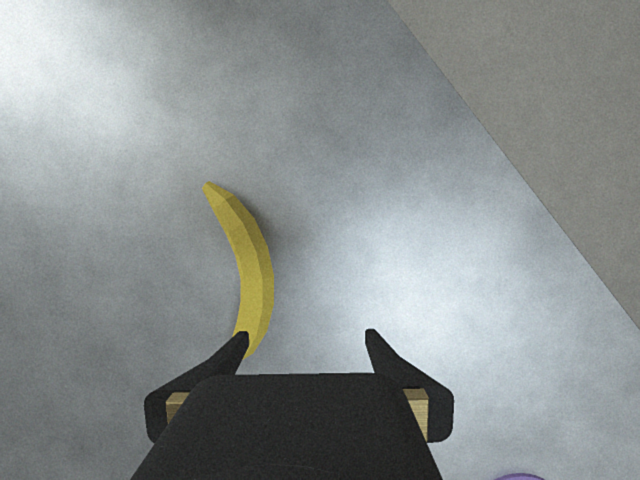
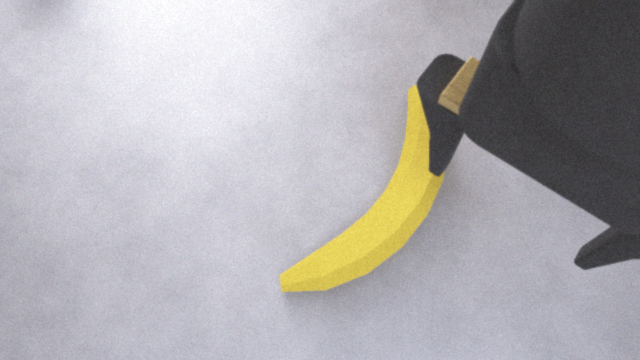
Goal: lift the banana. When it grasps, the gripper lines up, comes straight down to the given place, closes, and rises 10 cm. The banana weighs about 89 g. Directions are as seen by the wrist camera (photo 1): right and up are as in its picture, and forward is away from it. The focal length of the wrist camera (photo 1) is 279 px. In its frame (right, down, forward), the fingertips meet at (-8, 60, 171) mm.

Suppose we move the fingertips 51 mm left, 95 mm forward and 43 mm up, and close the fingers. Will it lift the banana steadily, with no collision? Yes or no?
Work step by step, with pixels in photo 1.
Open fingertips: (220, 258) and (294, 257)
Their height above the table: 6 mm
Way in: clear.
The fingers overlap it by 22 mm from their tips.
Width at the pads: 32 mm
Once gripped, the pads press on it about 10° from head-on.
Weight: about 89 g
Center of mass: (247, 277), 18 mm horizontally from the middle of where it's gripped
The pads can hold that.
Answer: Yes
